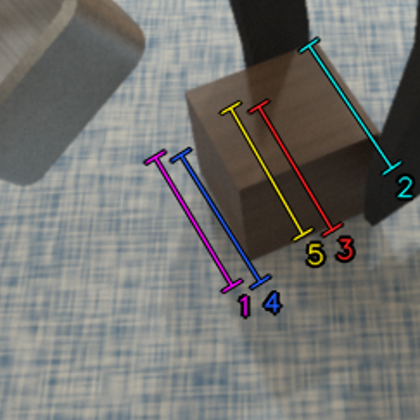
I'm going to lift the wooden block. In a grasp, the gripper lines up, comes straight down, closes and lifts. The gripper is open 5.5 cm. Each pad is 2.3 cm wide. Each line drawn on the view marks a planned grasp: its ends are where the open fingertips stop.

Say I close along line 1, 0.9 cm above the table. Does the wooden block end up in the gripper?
No.
